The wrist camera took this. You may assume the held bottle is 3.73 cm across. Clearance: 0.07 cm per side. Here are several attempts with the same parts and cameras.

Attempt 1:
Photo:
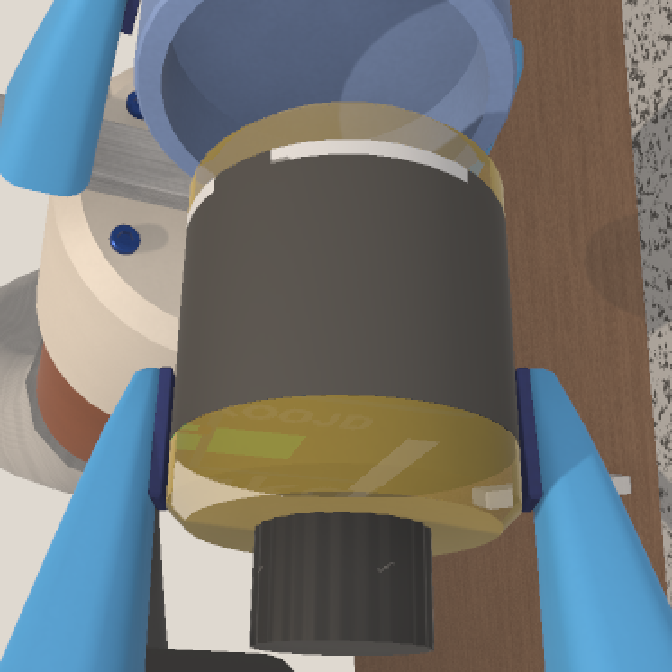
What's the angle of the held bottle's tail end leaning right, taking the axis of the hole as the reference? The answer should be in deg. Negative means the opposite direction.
-1

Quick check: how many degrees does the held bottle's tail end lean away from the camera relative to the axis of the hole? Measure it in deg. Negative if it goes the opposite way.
4

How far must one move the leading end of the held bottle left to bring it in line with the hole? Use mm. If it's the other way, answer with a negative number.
2.5

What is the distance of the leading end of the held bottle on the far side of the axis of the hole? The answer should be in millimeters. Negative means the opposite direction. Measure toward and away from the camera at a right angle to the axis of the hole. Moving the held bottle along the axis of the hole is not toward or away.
5.4

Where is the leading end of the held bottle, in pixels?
[345, 196]

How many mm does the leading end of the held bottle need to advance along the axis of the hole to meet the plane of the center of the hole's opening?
9.2 mm

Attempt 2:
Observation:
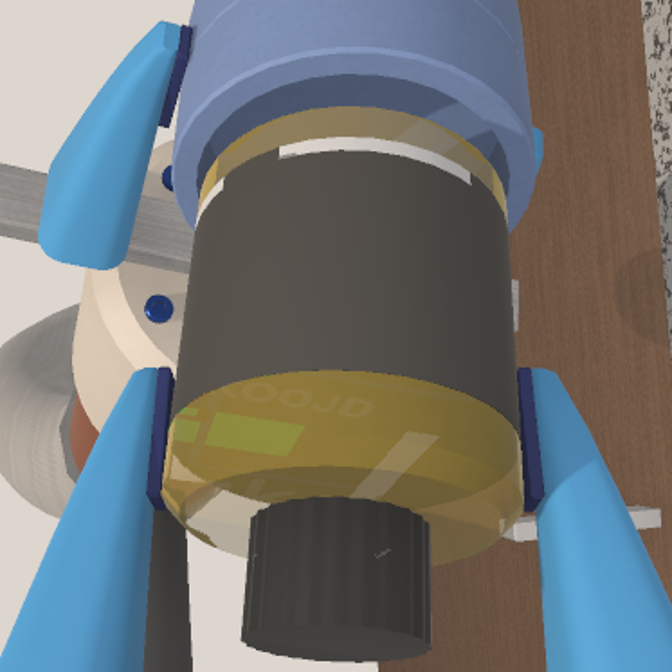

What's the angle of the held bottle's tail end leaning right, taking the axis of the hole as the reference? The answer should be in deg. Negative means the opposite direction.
-1

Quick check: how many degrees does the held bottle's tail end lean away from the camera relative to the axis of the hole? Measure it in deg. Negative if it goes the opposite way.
0

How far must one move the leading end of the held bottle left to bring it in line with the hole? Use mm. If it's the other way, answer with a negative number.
0.0

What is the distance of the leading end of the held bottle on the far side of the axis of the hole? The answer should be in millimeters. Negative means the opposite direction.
-0.4

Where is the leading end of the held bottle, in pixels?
[351, 209]

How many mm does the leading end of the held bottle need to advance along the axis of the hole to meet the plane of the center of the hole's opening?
2.3 mm

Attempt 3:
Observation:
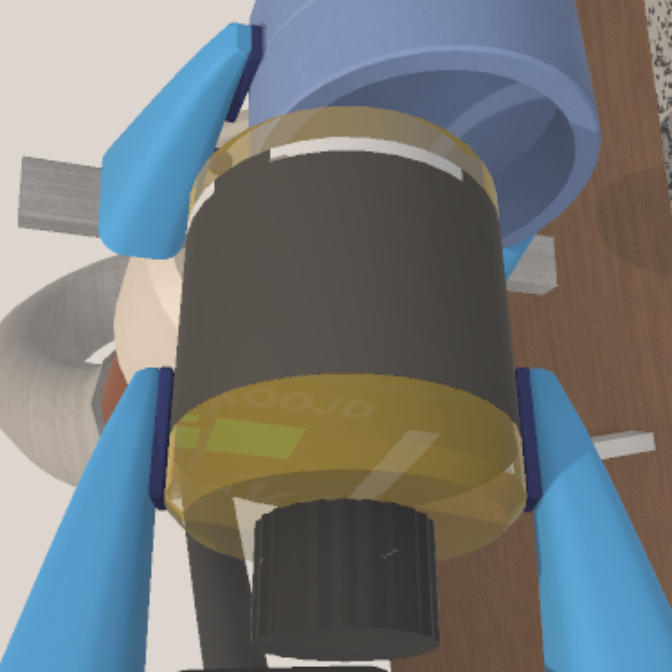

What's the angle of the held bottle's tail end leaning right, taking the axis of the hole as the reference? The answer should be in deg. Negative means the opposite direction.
-3

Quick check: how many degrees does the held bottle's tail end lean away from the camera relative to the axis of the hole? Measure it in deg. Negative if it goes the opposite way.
-4

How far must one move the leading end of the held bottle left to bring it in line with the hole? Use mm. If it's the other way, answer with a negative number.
-10.4

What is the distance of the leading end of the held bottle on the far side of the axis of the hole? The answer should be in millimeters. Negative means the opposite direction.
-5.3

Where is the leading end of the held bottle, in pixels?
[342, 207]

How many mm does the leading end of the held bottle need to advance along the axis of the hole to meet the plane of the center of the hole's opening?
6.4 mm

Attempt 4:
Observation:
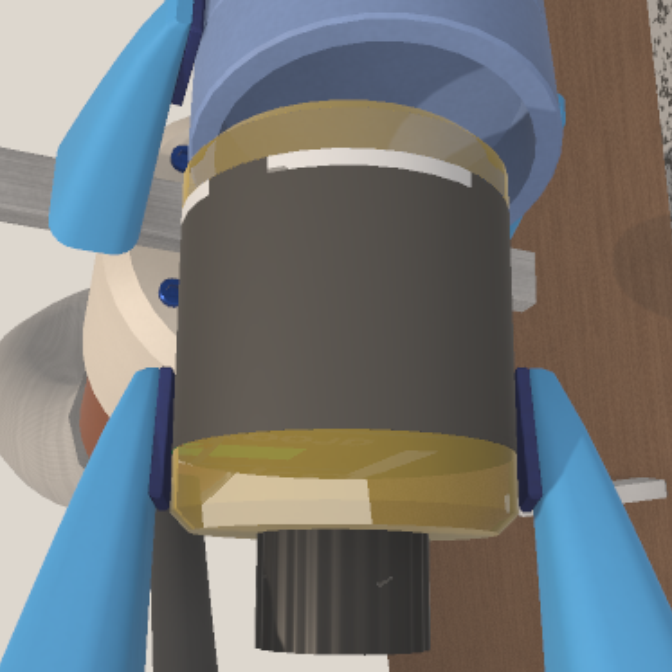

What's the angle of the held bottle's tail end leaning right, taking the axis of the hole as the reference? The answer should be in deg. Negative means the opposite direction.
-2

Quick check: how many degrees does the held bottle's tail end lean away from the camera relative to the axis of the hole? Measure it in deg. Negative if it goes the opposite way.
13

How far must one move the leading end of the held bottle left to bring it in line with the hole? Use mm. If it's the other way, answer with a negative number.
-3.5

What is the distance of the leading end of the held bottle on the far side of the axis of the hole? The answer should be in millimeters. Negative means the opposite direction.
-3.4

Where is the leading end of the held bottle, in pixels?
[344, 178]

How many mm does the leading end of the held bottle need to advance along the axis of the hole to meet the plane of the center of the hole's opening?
4.0 mm

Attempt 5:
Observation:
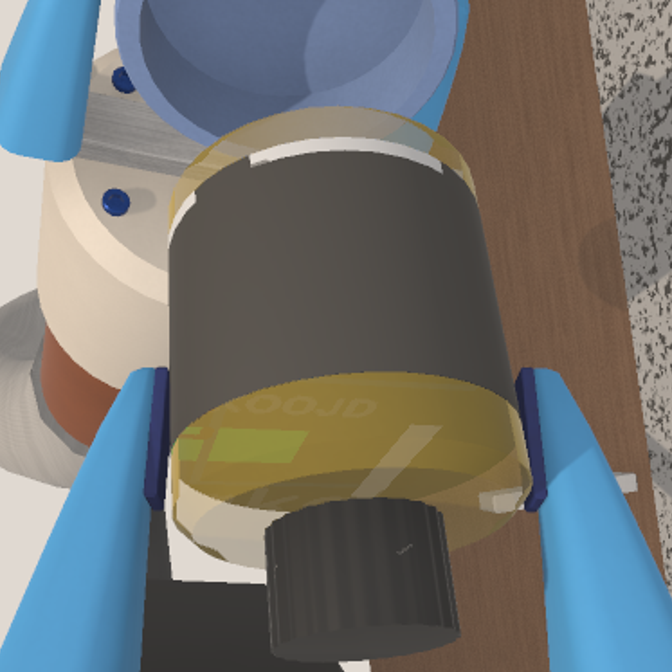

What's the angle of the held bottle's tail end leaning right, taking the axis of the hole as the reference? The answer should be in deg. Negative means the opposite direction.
3

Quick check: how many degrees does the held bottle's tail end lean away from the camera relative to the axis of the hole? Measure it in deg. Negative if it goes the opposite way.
0

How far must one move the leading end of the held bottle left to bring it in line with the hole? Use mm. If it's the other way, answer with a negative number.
3.4

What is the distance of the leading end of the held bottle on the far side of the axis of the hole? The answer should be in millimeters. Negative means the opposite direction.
2.9

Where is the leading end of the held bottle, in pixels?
[320, 208]

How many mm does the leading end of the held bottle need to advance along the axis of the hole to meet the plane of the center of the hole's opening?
24.5 mm

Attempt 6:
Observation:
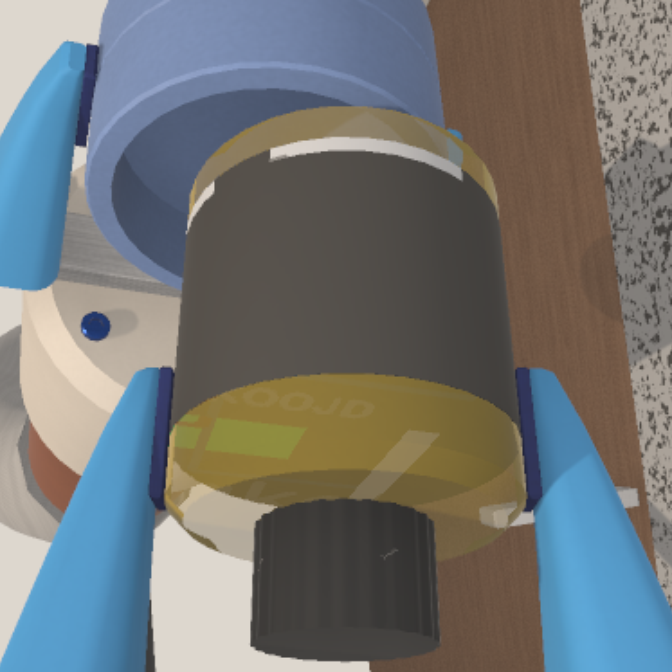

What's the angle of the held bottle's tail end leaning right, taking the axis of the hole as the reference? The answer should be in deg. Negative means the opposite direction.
-2

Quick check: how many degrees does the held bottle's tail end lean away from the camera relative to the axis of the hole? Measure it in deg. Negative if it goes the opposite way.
0

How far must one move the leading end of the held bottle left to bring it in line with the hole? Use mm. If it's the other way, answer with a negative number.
9.0

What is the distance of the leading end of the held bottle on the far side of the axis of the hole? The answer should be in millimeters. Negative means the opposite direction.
-0.8

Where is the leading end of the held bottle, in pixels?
[342, 207]

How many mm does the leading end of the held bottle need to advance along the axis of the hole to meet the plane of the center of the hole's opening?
0.8 mm

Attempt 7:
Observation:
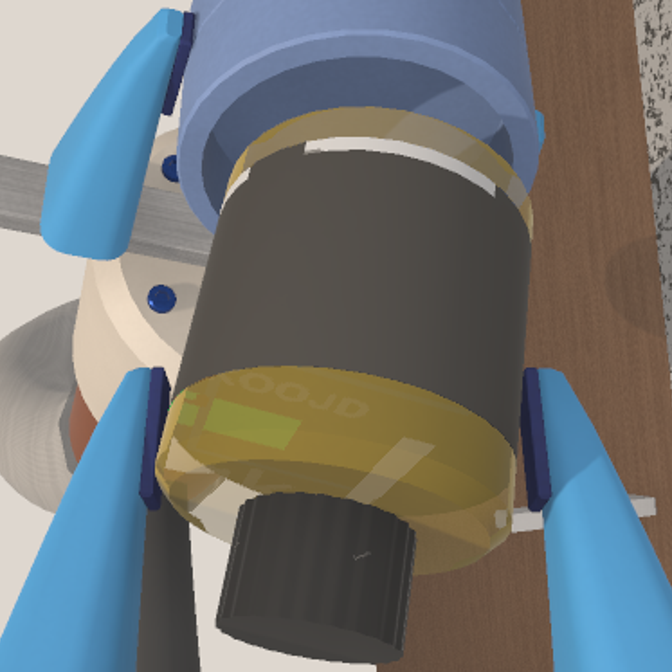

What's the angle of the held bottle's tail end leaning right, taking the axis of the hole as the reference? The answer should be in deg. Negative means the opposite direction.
-9

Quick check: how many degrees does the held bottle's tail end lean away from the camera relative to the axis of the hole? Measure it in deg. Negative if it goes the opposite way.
-1

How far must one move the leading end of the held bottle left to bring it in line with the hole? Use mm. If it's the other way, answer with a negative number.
2.8

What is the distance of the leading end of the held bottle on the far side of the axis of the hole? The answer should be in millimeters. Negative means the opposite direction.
0.2

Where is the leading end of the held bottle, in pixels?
[378, 211]

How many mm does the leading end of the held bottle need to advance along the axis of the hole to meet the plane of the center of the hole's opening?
4.6 mm

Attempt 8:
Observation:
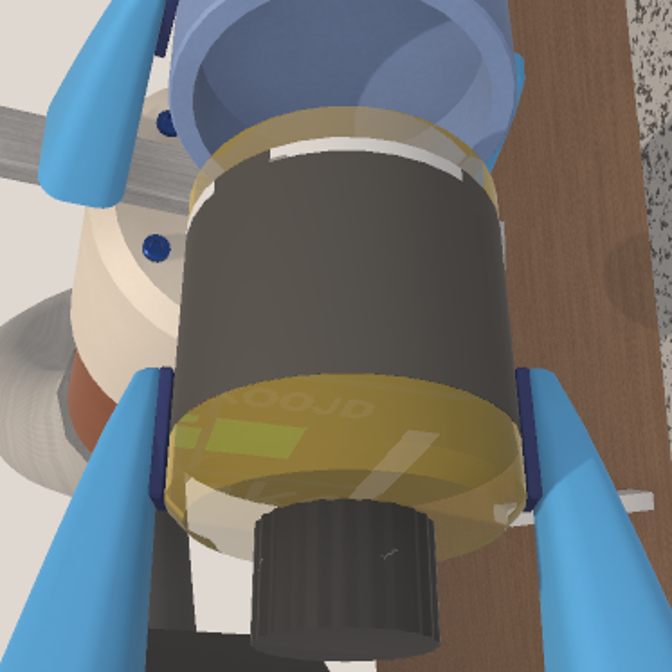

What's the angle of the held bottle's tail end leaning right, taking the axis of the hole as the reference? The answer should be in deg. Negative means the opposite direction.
0

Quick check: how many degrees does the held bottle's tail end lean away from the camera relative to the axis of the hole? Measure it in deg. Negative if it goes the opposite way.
0

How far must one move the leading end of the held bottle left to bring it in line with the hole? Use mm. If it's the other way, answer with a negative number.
0.0

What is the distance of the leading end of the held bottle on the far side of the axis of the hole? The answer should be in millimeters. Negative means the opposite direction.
0.0

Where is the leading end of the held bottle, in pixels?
[342, 207]

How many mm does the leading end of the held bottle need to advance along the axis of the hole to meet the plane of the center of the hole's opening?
14.9 mm
